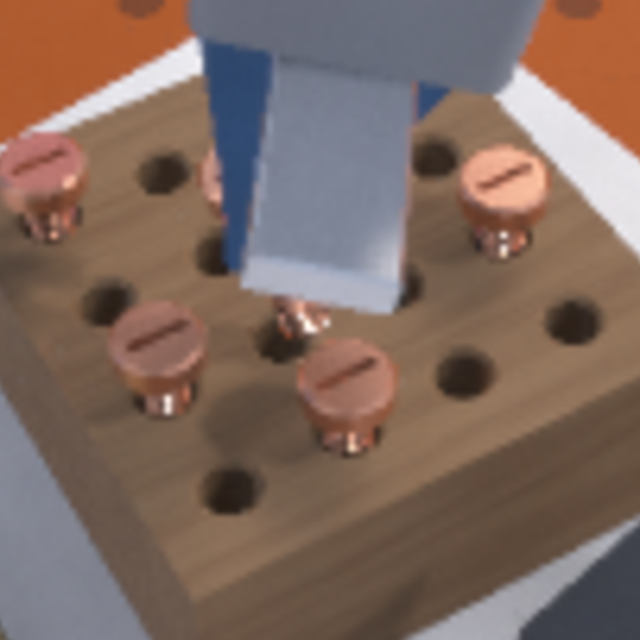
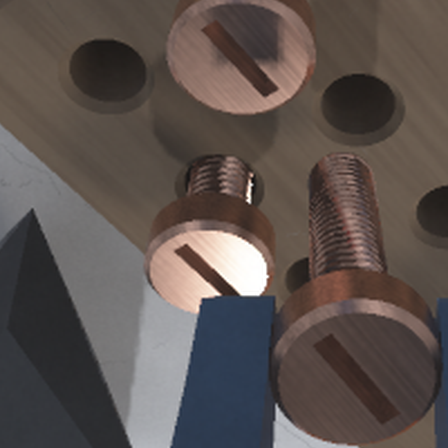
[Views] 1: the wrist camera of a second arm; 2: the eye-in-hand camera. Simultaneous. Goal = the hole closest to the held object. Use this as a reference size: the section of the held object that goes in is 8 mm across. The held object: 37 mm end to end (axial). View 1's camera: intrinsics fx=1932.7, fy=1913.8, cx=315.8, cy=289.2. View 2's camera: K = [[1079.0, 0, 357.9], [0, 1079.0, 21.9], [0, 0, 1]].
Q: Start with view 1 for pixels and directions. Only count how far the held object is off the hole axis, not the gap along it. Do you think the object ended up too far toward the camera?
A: Yes

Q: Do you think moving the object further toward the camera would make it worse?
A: Yes

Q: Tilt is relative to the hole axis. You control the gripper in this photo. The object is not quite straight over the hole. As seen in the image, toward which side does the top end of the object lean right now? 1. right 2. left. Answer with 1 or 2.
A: 2

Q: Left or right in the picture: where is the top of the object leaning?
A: Left

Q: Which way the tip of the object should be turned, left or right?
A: It should be turned to the left.

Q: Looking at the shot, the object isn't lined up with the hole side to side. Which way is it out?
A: Right

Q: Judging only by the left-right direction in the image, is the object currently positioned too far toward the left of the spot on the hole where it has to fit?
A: No
